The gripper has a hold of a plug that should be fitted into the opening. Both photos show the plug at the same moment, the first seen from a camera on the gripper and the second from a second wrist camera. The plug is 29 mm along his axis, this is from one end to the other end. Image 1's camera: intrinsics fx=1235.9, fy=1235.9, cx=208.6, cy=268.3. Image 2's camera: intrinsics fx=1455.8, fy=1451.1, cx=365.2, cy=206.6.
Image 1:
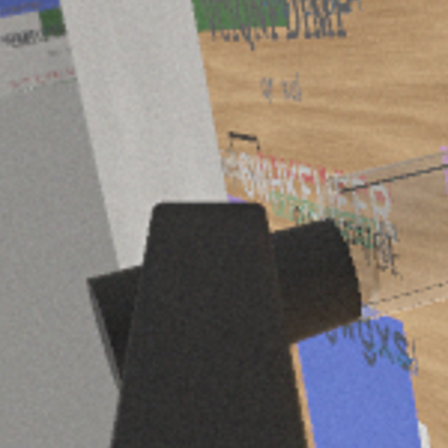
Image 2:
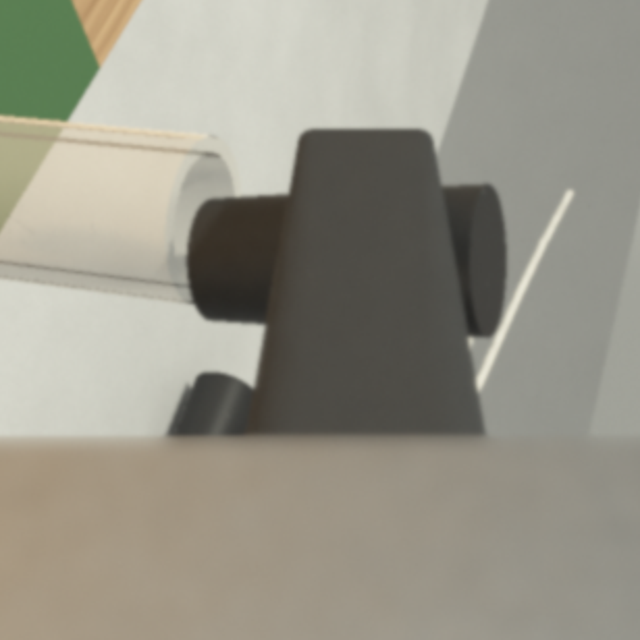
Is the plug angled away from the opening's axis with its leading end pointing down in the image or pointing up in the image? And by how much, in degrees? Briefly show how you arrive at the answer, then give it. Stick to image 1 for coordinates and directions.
Leading end at (341, 270)
20 mm back along its center line: (178, 318)
If it were straight, that would be at (179, 311)
The difference has a component of 6.6 px down in the image
At about 8.79 px/mm, that's 6.6 / 8.79 = 0.8 mm
Its rear end leans asin(0.8 / 20) = 2° that way, so its leading end points up in the image
Final answer: up, 2°
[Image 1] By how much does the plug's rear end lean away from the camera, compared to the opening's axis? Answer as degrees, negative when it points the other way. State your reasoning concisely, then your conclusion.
If it were straight, the plug would be seen about 69° from end-on
It's seen about 75° from end-on
Its rear end leans 75 - 69 = 6° away from the camera, so its leading end points toward the camera
Final answer: +6
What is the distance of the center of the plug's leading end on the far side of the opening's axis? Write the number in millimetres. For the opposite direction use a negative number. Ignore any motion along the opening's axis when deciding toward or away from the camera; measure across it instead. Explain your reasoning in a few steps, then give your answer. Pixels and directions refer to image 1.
Image 1: leading end at (341, 270), opening at (346, 249)
Image 2: leading end at (213, 259), opening at (205, 220)
Let g be the gap along the axis, d the offset away from image 1's camera, and s the offset downward in image 1
s ≈ 2.2 mm
In image 1 it looks 1.2 mm out along the axis: 0.93 g + 0.36 d = 1.2
In image 2 it looks 3.9 mm across the axis (down is positive): -0.9 d - 0.43 s = 3.9
Solving: g = 3.4 mm, d = -5.4 mm
Final answer: -5.4
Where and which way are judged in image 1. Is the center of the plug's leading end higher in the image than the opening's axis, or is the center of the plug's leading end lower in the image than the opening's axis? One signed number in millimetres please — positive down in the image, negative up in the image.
+2.2
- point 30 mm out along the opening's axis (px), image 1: (111, 309)
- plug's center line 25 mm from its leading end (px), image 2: (451, 260)
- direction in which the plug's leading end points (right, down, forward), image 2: [-0.95, 0.01, 0.32]
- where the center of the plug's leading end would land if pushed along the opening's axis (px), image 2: (183, 256)
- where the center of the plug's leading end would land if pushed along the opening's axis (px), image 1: (367, 263)
